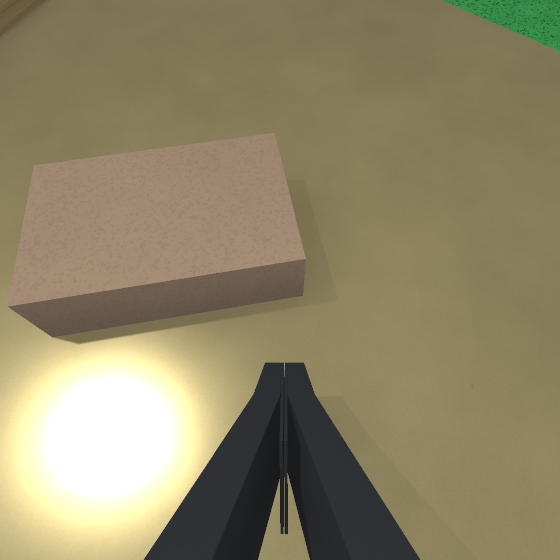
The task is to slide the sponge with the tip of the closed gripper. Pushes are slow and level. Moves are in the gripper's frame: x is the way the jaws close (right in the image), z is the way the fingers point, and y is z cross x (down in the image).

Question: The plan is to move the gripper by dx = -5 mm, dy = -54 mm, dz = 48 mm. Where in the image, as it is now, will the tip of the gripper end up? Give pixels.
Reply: (272, 216)

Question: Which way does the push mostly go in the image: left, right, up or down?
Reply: up

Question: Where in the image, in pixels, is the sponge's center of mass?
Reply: (168, 230)

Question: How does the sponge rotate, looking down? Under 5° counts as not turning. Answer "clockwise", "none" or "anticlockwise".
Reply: anticlockwise

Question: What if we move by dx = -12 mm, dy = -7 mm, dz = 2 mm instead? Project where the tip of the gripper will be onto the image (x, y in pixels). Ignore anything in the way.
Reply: (245, 374)

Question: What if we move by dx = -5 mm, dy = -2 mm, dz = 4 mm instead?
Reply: (270, 386)
